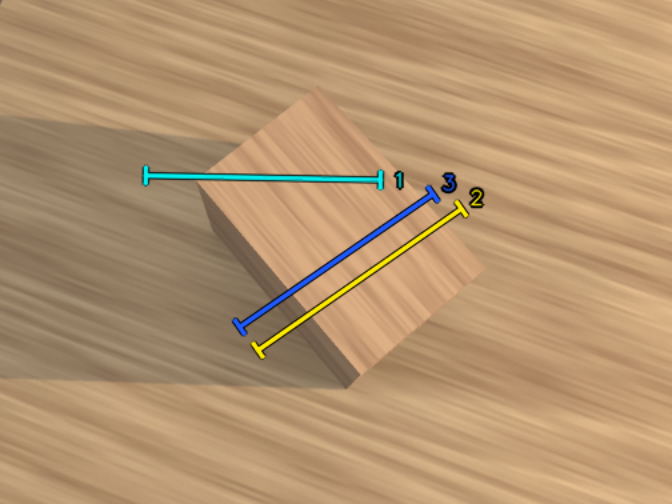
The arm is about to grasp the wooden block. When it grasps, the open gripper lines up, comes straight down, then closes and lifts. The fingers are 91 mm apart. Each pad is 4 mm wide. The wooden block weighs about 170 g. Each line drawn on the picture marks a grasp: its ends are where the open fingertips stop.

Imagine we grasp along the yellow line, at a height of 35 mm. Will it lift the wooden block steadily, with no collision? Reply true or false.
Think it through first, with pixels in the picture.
Open fingertips: [258, 350] and [461, 208]
Way in: clear.
The fingers overlap it by 29 mm from their tips.
Width at the pads: 54 mm
Once gripped, the pads press on it about 5° from head-on.
Weight: about 170 g
Center of mass: [333, 247], 16 mm horizontally from the middle of where it's gripped
The pads can hold that.
Answer: true
